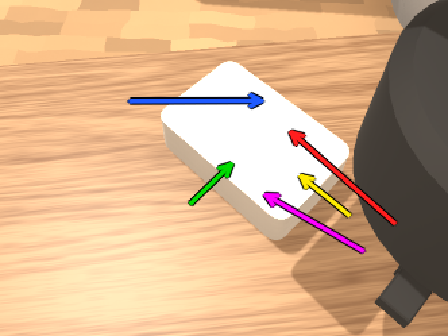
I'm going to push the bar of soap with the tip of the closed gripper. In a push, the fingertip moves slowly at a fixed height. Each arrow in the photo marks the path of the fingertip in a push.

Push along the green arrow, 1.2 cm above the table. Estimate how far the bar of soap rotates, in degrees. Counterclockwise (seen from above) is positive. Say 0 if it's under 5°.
0
